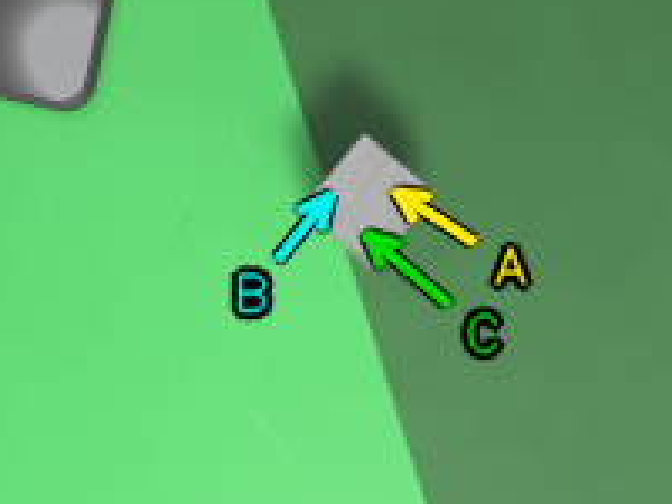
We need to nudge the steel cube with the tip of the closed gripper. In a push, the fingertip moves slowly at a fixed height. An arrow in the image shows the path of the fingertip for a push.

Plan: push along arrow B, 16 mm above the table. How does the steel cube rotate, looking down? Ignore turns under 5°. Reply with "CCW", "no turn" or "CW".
CW
